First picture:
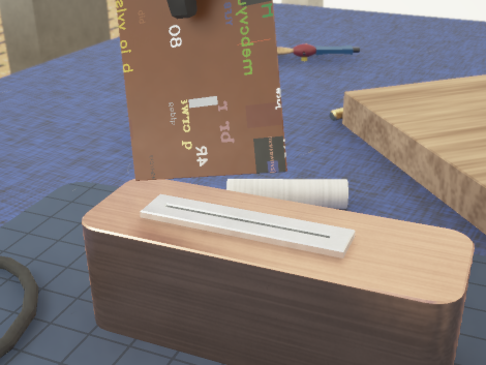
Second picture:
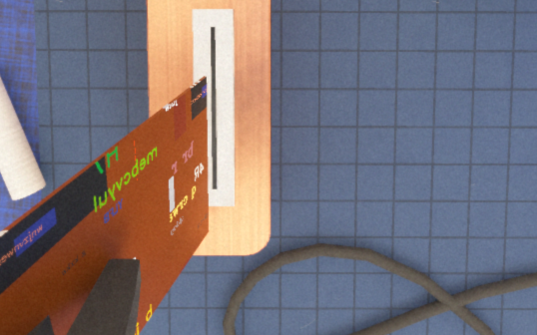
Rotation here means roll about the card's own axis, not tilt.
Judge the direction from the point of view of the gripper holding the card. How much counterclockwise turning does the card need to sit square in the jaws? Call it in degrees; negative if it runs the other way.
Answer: 2
